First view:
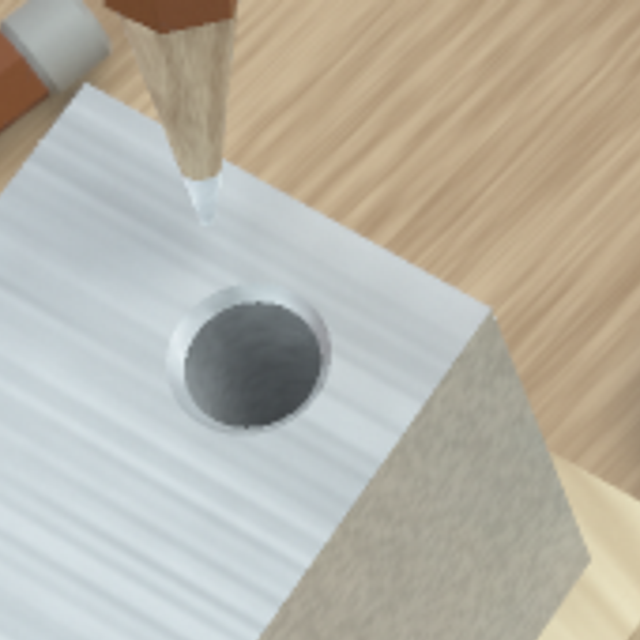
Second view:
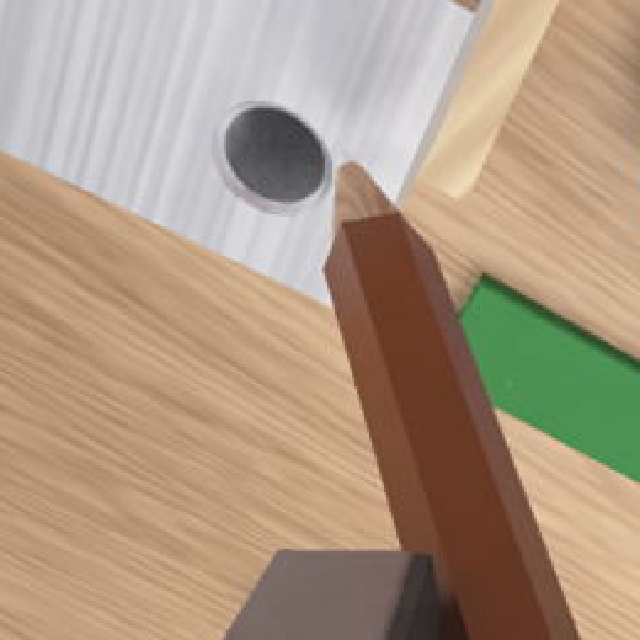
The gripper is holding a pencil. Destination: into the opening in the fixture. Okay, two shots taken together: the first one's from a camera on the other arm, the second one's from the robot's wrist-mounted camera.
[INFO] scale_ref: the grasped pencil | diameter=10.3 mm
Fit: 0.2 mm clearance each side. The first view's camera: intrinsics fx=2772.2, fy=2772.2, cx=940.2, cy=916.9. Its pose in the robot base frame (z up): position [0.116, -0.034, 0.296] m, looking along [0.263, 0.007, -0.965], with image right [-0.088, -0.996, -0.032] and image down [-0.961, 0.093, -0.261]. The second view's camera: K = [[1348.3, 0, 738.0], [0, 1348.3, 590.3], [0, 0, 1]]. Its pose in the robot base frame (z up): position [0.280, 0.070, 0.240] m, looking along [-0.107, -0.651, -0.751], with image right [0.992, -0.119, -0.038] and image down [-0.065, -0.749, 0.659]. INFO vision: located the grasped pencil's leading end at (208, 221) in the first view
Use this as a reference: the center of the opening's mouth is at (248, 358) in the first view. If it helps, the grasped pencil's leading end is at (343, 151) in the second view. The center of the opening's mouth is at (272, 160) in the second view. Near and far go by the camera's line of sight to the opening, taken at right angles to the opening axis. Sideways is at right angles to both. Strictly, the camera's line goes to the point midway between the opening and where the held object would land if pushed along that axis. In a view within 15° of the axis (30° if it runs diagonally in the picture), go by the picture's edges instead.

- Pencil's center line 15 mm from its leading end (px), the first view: (184, 54)
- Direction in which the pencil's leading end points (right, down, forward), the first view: [-0.09, 0.60, 0.79]
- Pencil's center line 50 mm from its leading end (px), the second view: (445, 461)
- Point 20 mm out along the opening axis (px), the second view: (210, 247)
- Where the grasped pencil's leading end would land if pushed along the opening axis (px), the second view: (353, 135)
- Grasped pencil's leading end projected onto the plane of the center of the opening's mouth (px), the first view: (223, 248)
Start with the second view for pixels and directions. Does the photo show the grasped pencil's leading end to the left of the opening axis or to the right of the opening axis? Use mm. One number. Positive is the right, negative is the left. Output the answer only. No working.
9.3
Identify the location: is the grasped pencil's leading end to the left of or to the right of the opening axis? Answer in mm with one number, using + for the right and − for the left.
9.3
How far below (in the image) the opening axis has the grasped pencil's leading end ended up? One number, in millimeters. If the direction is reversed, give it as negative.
-2.9
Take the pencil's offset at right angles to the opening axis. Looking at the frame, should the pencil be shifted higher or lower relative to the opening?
Lower
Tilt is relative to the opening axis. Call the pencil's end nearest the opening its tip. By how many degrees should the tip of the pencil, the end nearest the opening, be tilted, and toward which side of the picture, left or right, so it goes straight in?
22° to the right
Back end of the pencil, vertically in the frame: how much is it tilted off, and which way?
6°, down
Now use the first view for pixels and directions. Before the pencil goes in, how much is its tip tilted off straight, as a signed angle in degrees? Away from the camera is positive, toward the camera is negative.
-16°
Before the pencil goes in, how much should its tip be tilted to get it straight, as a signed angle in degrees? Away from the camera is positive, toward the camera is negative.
+16°
